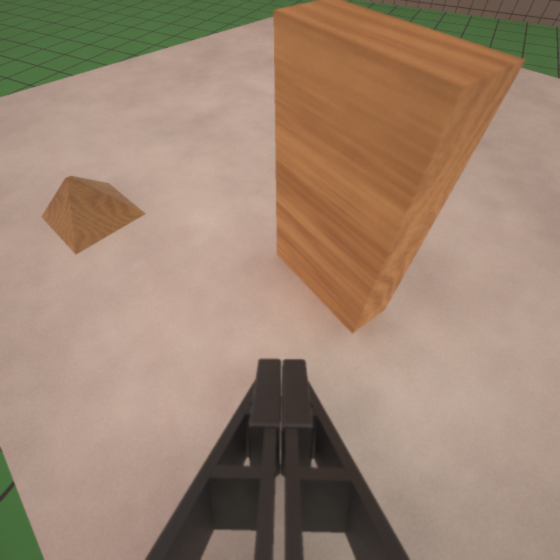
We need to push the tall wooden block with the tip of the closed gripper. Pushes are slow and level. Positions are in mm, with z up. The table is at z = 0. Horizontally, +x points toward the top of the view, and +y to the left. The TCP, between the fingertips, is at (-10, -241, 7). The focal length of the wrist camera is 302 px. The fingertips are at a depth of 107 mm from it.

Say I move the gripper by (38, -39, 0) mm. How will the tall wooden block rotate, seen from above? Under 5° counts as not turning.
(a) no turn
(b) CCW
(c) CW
b
